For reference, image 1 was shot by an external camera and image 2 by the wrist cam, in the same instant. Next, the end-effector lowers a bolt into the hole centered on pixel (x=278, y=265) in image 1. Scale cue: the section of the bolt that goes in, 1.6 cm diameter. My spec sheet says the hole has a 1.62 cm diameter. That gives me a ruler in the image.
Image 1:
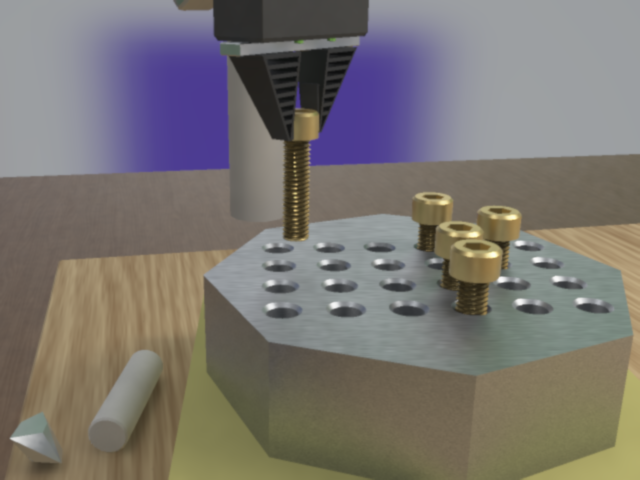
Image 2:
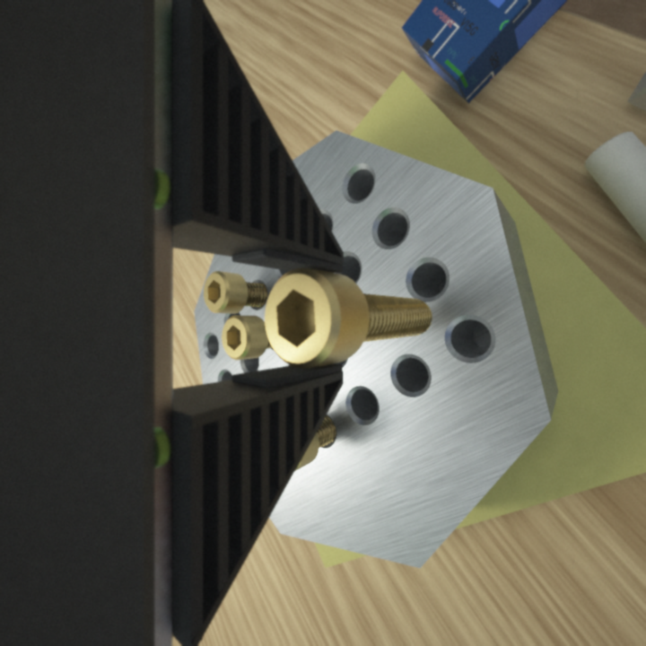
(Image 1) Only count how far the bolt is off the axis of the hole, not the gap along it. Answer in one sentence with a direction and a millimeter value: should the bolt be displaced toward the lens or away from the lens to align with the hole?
It should be displaced 14.0 mm toward the lens.

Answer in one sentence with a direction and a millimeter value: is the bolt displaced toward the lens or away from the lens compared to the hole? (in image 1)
It is displaced 14.0 mm away from the lens.

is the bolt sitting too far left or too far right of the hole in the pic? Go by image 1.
too far right

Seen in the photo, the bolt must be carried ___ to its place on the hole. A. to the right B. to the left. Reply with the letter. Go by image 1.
B
